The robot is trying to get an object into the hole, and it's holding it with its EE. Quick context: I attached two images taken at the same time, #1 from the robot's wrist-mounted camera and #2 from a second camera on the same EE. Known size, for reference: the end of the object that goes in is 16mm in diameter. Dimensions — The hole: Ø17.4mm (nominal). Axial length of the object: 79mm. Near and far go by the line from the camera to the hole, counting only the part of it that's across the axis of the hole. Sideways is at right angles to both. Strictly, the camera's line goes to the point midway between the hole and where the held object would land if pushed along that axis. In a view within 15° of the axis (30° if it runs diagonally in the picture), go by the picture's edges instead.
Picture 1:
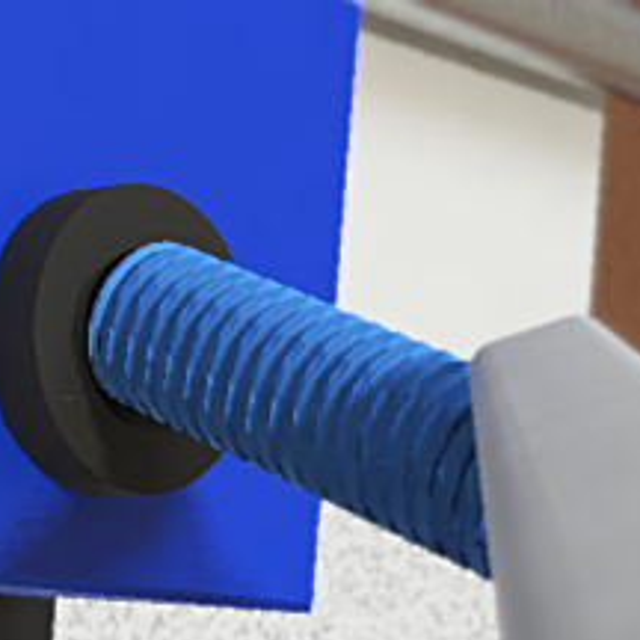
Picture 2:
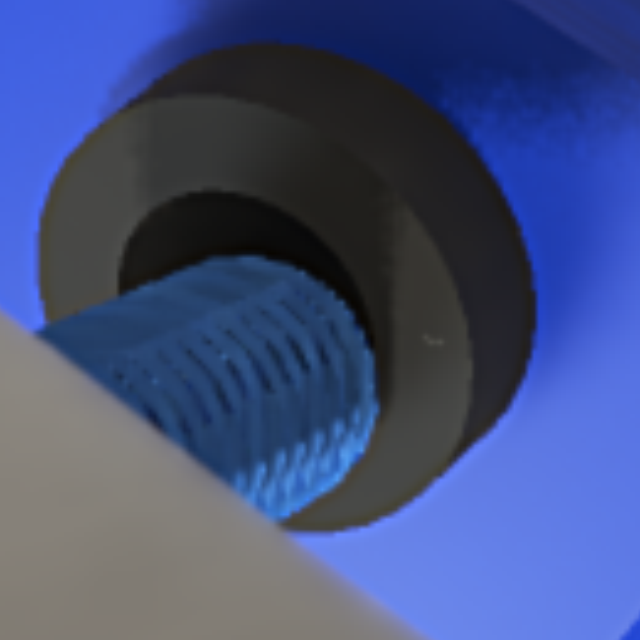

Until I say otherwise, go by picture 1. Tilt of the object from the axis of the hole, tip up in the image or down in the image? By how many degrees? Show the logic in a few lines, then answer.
Tip at [148, 322]
30 mm back along its center line: [385, 428]
If it were straight, that would be at [403, 303]
The difference has a component of 123.6 px down in the image
At about 12.14 px/mm, that's 123.6 / 12.14 = 10.2 mm
Its rear end leans asin(10.2 / 30) = 20° that way, so its tip points up in the image
So: 20° up
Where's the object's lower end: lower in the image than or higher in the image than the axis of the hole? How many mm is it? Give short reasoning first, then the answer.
Tip at [148, 322], hole at [150, 340]
Gap along the axis ≈ 2.6 mm
Pushed straight in, it lands at [128, 323]
Its miss has a component of 18.7 px up in the image
Scale that way ≈ 10.74 px/mm
Offset = 18.7 / 10.74 = 1.7 mm
So: 1.7 mm higher
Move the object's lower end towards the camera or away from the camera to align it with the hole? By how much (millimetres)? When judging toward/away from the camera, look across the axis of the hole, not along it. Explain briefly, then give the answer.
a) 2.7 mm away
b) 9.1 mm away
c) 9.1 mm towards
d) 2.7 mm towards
Picture 1: tip at [148, 322], hole at [150, 340]
Picture 2: tip at [252, 384], hole at [242, 322]
Let g be the gap along the axis, d the offset away from picture 1's camera, and s the offset downward in picture 1
s ≈ -1.7 mm
In picture 1 it looks -0.1 mm out along the axis: 0.71 g + 0.71 d = -0.1
In picture 2 it looks 3.2 mm across the axis (down is positive): -0.88 d - 0.48 s = 3.2
Solving: g = 2.6 mm, d = -2.7 mm
So: a
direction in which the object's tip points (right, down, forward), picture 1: [-0.71, -0.42, 0.57]
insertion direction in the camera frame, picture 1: [-0.75, -0.09, 0.65]
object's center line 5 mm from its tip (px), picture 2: [215, 402]
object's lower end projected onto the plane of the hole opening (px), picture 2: [276, 363]
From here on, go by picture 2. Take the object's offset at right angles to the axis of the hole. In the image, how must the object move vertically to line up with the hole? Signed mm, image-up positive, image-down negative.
+3.2 mm
